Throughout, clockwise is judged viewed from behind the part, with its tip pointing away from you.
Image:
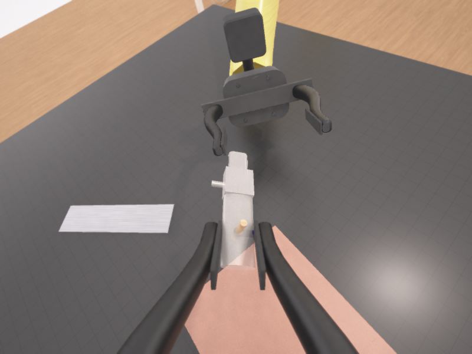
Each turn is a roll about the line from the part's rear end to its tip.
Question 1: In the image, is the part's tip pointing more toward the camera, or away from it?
away
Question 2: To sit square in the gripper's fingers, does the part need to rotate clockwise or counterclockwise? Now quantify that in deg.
counterclockwise, 14°
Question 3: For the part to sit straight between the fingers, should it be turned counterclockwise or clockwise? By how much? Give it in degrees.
counterclockwise, 14°
